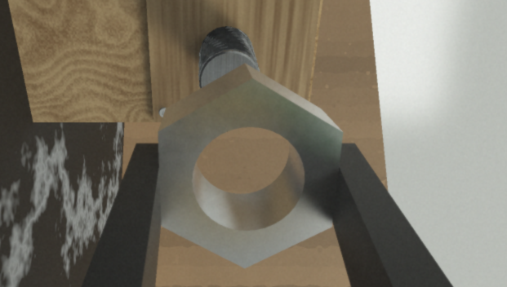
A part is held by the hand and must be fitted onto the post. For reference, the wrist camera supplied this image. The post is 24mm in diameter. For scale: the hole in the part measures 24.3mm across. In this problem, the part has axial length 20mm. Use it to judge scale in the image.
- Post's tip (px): (230, 81)
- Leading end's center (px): (241, 150)
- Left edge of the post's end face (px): (201, 86)
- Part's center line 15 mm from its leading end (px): (246, 172)
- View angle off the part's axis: 19°
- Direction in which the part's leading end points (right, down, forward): [0.01, -0.38, 0.93]
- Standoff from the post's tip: 62.3 mm
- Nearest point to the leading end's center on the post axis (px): (241, 163)
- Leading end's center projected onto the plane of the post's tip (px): (230, 72)
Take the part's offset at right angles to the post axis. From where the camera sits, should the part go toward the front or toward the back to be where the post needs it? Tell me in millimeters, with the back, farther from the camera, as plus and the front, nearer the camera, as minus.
+3.6 mm
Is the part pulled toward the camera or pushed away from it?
pulled
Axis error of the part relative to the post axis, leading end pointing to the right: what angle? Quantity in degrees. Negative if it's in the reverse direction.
-1
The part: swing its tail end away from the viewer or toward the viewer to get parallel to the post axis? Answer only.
Away
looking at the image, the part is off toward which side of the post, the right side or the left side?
the right side
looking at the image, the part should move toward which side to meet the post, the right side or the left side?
the left side
